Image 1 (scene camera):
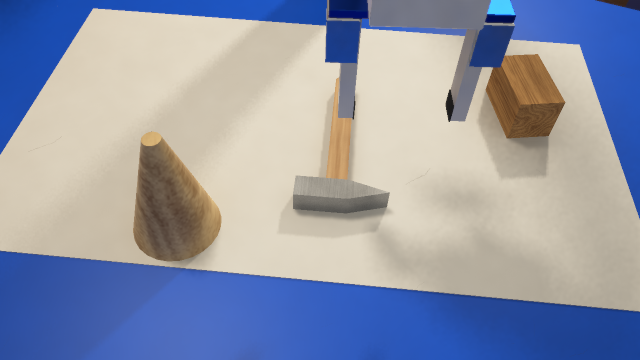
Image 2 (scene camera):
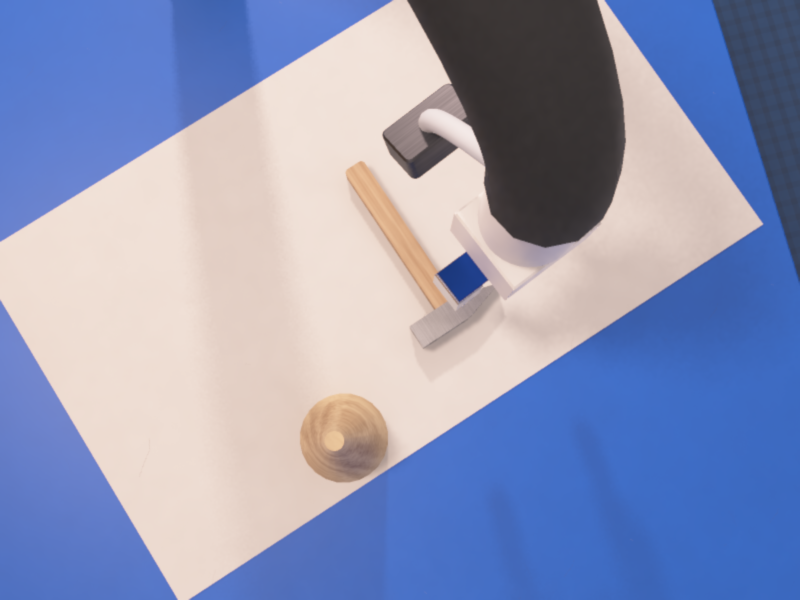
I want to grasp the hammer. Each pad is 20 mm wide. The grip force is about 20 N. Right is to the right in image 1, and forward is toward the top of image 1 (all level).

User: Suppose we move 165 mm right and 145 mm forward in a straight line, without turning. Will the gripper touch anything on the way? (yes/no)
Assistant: no
